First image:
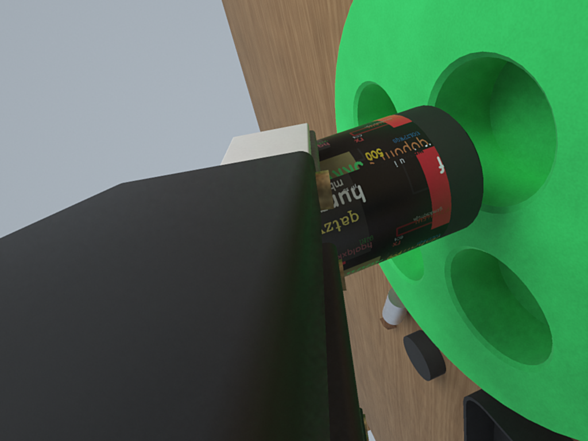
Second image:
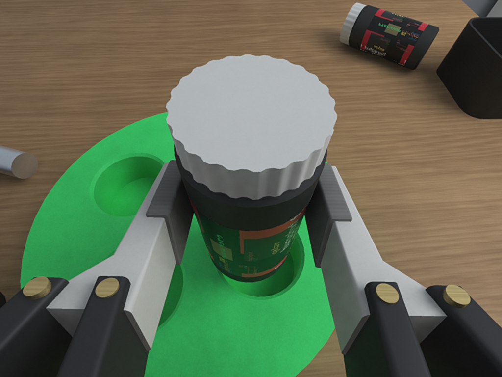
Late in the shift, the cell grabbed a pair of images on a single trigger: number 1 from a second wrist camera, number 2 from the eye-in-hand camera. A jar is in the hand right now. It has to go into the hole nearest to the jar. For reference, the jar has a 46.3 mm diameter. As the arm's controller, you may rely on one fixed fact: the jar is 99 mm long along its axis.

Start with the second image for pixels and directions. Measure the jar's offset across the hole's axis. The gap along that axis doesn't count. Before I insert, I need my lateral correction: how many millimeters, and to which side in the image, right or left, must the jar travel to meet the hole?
7 mm, right

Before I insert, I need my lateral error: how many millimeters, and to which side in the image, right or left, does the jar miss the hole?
7 mm, left

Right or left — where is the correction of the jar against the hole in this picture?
Right
